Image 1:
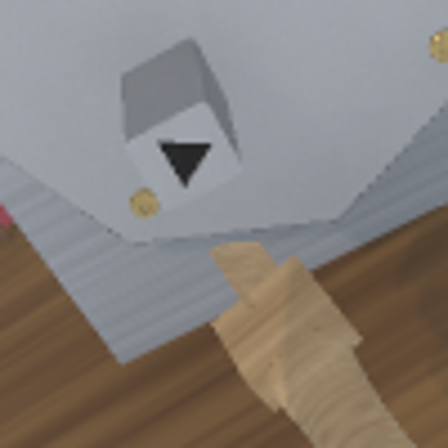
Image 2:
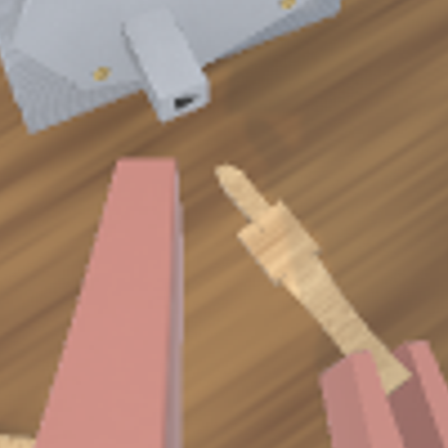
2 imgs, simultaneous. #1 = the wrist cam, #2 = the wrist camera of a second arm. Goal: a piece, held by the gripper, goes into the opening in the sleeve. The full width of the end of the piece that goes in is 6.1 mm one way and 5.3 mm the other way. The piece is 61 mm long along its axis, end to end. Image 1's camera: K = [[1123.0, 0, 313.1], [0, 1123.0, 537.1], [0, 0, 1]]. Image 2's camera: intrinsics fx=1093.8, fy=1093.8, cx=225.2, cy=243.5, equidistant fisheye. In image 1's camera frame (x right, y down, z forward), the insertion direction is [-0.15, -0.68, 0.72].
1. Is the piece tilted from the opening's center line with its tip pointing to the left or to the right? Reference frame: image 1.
left
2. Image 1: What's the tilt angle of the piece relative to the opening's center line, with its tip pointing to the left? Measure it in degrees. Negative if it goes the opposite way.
11.2
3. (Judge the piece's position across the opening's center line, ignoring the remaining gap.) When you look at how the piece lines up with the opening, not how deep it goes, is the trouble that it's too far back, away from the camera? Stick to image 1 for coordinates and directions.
Yes
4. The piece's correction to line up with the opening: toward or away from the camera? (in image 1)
Toward
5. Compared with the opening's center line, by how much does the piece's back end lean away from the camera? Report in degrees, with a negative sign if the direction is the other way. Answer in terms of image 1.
-3.7
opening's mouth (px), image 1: (185, 158)
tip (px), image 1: (228, 249)
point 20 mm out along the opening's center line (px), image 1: (196, 235)
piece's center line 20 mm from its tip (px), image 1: (279, 325)
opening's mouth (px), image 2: (184, 102)
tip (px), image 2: (219, 168)
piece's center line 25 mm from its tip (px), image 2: (288, 256)
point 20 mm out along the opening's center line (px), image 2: (222, 178)
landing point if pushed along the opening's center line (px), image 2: (190, 112)
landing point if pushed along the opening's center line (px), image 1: (217, 191)
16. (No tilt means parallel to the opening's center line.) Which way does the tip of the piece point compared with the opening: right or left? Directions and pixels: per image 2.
Left
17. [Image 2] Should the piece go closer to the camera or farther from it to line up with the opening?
Closer
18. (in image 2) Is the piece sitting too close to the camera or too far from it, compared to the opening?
Too far
